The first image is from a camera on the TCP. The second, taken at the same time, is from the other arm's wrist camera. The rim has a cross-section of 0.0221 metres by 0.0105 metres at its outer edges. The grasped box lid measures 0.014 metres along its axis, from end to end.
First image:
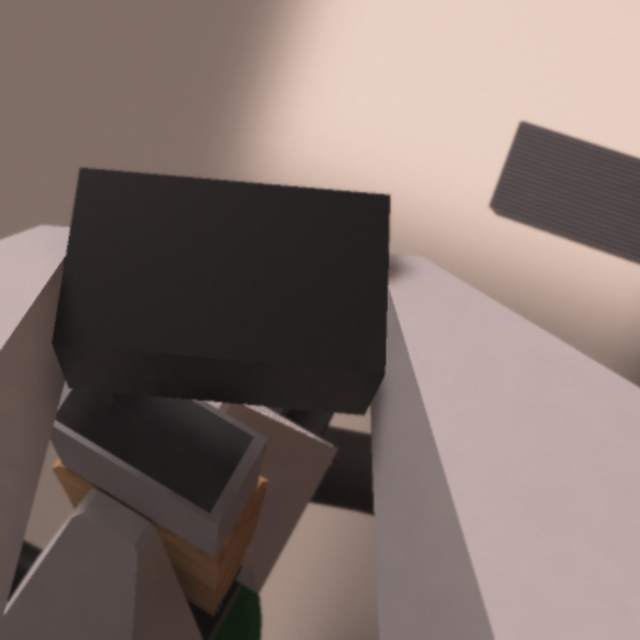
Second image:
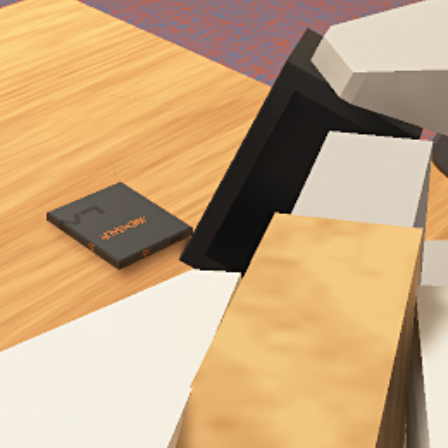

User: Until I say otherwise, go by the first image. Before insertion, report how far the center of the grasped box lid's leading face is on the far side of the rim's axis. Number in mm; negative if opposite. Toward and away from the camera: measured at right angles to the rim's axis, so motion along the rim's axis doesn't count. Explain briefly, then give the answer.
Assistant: The first image: leading end at x=223, y=319, rim at x=153, y=427
The second image: leading end at x=294, y=201, rim at x=374, y=235
Let g be the gap along the axis, d the offset away from the first image's camera, and s the offset to the right in the first image
s ≈ 7.6 mm
In the first image it looks 9.2 mm out along the axis: 0.25 g + 0.96 d - 0.12 s = 9.2
In the second image it looks 1.1 mm out along the axis: 0.43 g + 0.33 d - 0.84 s = 1.1
Solving: g = 11.6 mm, d = 7.5 mm
Answer: 7.5
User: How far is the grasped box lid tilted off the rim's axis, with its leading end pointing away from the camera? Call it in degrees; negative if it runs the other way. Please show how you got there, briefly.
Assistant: If it were straight, the grasped box lid would be seen about 20° from end-on
It's seen about 20° from end-on
Its rear end leans 20 - 20 = 0°
Answer: 0
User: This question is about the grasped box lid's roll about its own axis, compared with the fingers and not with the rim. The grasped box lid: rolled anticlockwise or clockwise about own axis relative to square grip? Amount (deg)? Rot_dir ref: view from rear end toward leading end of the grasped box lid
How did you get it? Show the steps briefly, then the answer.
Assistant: Across its leading end, its midline runs from x=81, y=306 to x=367, y=332
Square in the fingers, that would run from x=81, y=306 to x=367, y=332
So it's rolled about 0°
Answer: 0°
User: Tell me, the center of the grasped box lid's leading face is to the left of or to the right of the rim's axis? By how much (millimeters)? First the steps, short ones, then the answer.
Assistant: Leading end at x=223, y=319, rim at x=153, y=427
Gap along the axis ≈ 11.8 mm
Pushed straight on, it lands at x=221, y=356
Its miss has a component of 70.9 px to the right
Scale that way ≈ 9.31 px/mm
Offset = 70.9 / 9.31 = 7.6 mm
Answer: right, 7.6 mm
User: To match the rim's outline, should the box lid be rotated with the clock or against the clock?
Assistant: with
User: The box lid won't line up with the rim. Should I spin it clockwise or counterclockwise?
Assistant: Spin it 25° clockwise.
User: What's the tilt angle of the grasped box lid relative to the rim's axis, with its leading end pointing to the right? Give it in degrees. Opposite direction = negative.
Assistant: 0
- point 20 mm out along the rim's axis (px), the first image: x=144, y=372
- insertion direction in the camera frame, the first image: [-0.01, 0.42, 0.91]
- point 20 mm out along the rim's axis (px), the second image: x=394, y=166
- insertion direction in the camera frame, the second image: [-0.17, 0.39, -0.90]
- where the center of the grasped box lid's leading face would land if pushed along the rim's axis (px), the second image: x=274, y=244
